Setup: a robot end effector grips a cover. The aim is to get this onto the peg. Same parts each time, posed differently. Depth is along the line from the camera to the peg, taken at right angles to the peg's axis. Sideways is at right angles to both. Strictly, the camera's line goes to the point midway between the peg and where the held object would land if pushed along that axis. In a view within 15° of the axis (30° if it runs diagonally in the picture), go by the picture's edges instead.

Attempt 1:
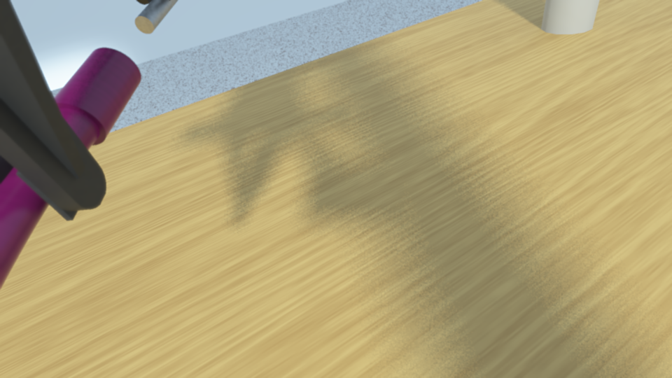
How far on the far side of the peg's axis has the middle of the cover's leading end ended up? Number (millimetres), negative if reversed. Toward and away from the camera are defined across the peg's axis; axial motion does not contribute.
+1

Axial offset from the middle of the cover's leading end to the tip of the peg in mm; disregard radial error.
22 mm

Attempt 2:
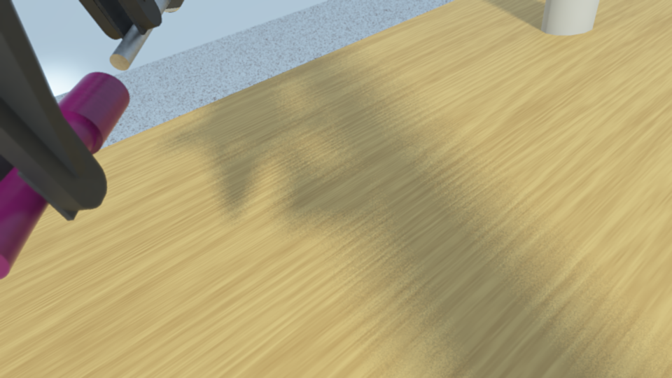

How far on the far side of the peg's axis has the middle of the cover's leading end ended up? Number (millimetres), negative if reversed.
+1

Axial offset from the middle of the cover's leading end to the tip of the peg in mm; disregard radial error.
13 mm

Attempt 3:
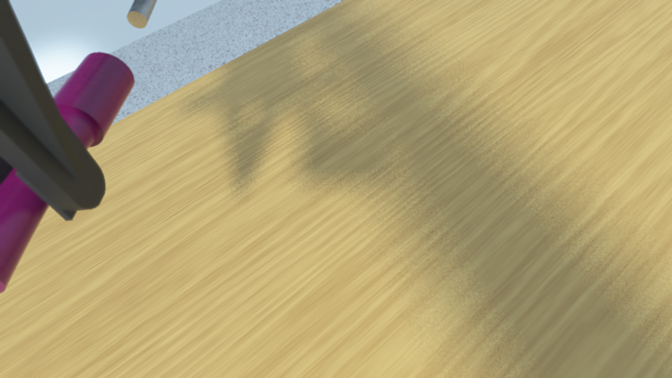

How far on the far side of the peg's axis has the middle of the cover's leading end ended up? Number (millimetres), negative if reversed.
+3

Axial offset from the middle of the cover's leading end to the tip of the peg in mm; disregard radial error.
23 mm
